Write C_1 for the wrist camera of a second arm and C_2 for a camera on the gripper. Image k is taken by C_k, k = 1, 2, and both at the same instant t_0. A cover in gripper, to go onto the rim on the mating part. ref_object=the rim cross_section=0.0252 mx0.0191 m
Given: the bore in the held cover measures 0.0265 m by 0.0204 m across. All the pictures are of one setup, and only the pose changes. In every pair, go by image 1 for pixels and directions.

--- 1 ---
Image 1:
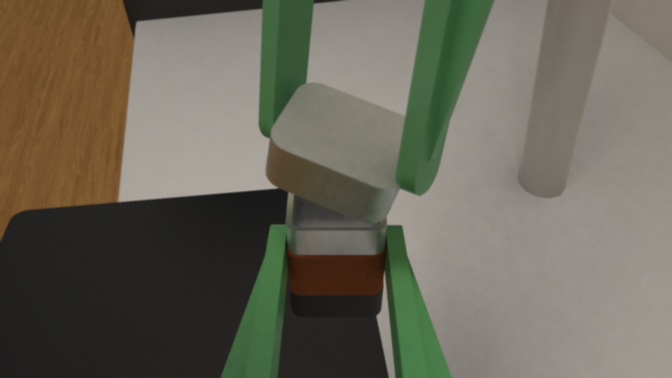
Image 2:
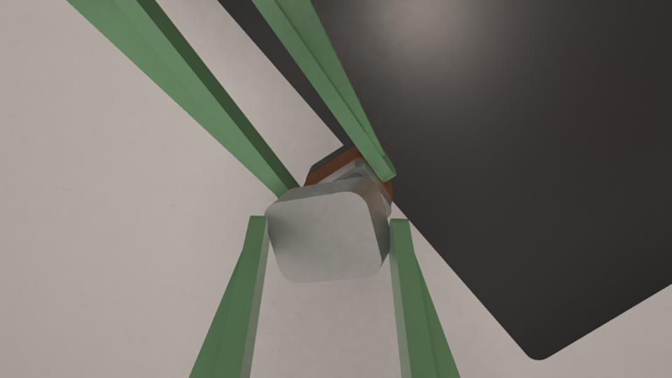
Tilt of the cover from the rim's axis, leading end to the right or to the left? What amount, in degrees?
11° left

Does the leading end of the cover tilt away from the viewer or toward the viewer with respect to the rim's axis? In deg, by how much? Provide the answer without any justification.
8° away

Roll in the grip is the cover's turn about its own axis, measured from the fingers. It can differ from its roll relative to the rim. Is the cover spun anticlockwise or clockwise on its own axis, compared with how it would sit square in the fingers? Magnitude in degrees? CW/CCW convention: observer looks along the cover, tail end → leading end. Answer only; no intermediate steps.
17° anticlockwise
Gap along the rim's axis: 13.1 mm

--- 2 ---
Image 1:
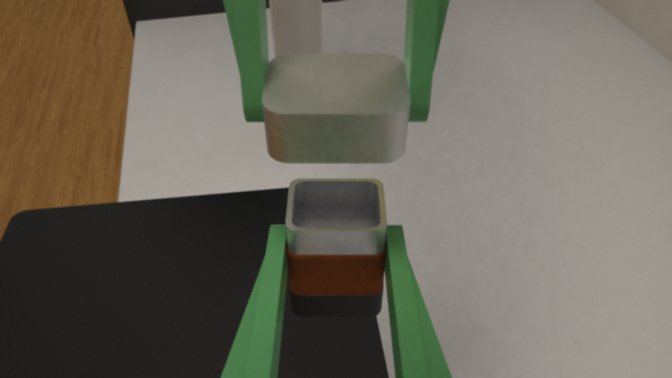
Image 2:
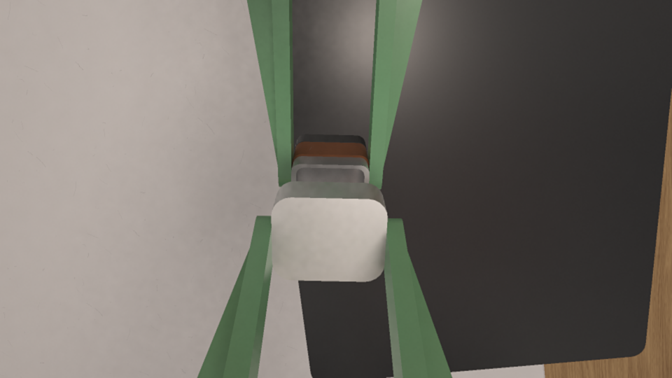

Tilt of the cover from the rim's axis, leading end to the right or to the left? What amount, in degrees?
0°

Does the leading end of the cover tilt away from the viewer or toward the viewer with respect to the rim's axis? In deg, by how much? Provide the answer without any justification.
0°

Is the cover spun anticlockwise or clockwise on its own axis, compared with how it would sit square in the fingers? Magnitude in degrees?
0°
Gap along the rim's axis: 23.2 mm

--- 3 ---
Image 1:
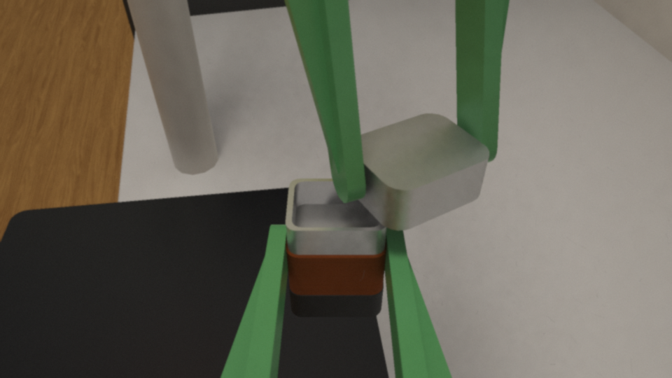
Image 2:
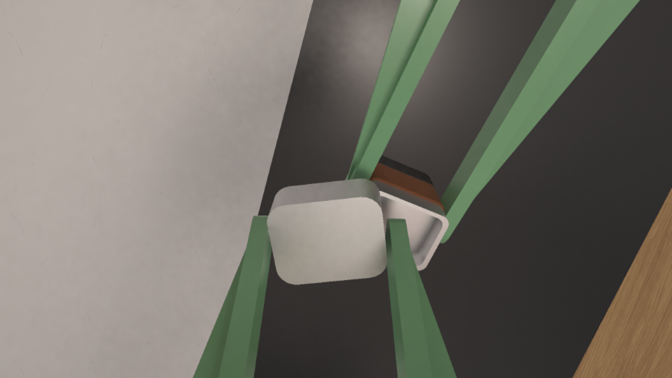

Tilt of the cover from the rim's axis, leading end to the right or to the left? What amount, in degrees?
0°

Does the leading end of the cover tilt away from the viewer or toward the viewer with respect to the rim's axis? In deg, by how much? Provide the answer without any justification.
3° toward

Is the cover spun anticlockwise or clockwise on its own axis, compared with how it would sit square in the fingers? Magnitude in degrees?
9° anticlockwise
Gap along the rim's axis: 1.8 mm

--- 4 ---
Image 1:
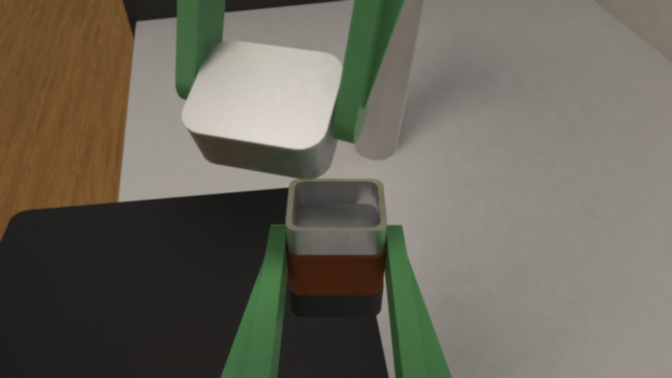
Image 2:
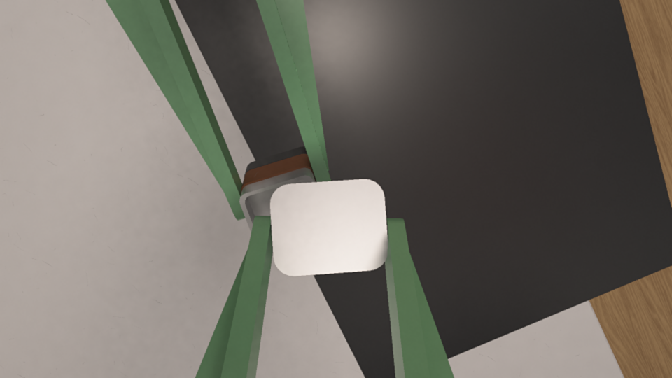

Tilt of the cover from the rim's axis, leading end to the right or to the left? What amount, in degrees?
6° right

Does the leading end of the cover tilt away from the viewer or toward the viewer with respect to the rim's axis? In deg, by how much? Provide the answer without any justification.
20° away

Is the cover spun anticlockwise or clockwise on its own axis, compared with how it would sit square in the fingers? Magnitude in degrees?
5° anticlockwise
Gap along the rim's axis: 24.7 mm

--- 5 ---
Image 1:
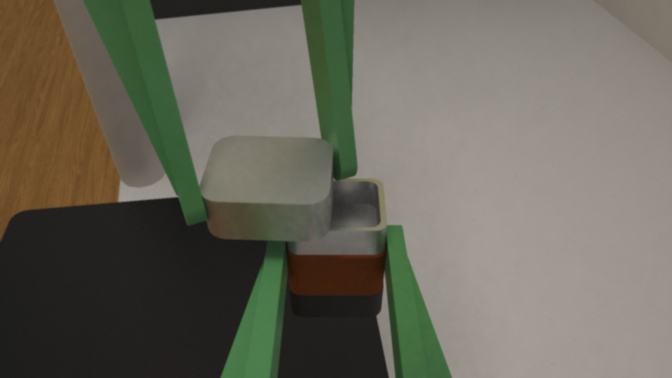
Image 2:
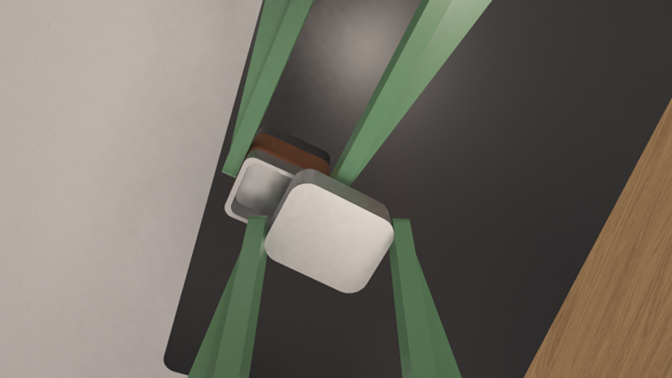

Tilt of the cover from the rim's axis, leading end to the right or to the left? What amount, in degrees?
0°

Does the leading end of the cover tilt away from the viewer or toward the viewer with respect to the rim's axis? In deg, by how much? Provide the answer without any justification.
1° away

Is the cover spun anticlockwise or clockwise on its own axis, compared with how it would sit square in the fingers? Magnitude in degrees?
27° clockwise
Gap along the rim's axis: 0.6 mm

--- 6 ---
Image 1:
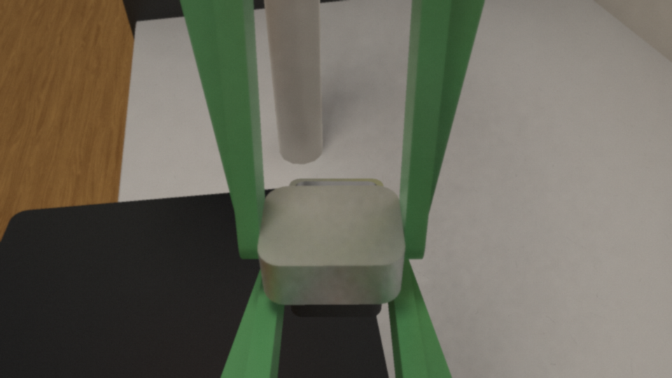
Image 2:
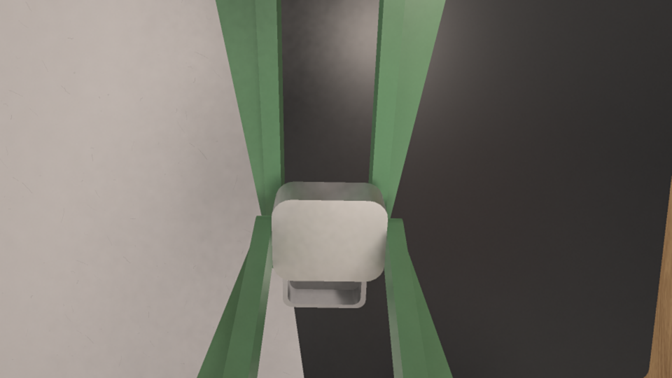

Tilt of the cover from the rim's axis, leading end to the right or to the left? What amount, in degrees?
1° right

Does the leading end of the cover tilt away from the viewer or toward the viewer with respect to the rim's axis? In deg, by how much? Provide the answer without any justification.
2° toward

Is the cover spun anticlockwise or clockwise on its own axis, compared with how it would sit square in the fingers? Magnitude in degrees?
0°
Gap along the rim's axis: 0.6 mm
